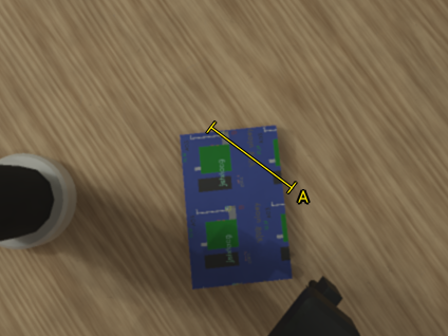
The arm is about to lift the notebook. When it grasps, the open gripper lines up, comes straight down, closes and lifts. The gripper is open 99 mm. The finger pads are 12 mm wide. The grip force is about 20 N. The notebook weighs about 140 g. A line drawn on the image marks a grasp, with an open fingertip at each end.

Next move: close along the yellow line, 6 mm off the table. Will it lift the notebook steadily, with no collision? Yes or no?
No
